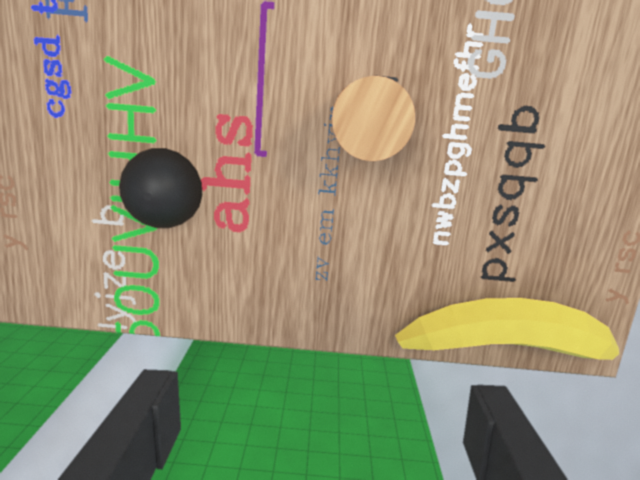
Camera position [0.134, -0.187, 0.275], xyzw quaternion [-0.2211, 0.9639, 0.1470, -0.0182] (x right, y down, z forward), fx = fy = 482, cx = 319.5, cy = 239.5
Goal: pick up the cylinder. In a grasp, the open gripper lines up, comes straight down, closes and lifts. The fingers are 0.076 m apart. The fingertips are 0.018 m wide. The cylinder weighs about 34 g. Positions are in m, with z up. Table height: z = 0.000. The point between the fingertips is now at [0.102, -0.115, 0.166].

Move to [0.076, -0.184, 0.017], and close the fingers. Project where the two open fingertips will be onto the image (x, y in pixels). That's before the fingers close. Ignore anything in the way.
[359, 146] and [504, 151]

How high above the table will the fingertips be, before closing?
0.017 m

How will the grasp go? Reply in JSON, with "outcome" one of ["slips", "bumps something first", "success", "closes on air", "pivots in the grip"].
{"outcome": "bumps something first"}
